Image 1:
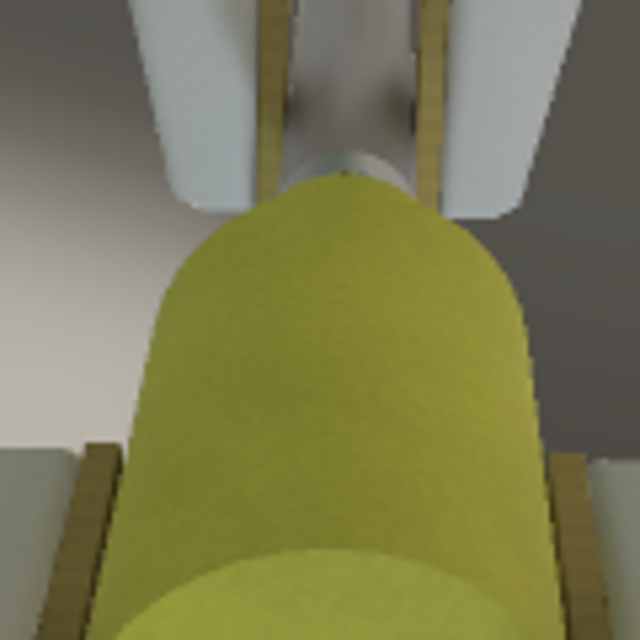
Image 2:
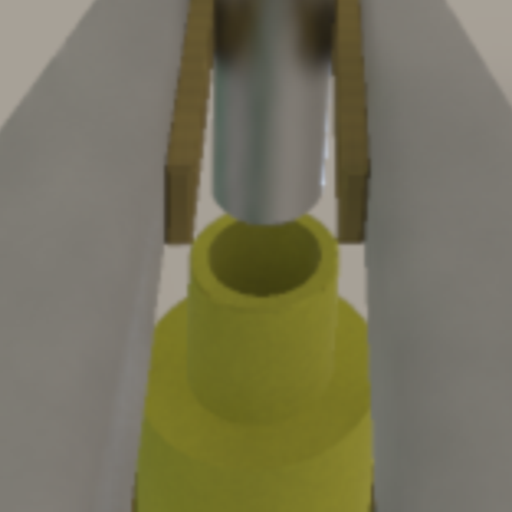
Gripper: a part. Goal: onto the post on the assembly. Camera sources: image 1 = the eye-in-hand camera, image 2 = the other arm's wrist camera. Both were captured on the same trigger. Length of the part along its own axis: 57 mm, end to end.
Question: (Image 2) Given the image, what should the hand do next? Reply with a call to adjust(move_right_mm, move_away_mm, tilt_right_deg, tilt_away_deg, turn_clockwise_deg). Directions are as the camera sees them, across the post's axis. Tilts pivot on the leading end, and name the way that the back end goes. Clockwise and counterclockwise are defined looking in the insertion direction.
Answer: adjust(0.0, 0.0, 0, 0, 0)
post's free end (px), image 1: (345, 222)
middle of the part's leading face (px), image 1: (344, 265)
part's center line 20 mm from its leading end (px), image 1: (338, 398)
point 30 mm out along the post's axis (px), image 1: (338, 417)
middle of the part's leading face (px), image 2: (264, 254)
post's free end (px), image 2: (267, 194)
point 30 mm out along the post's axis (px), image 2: (257, 421)
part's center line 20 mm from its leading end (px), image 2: (258, 403)
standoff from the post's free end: 8 mm
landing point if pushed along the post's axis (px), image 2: (267, 194)
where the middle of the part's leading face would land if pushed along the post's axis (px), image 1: (346, 223)
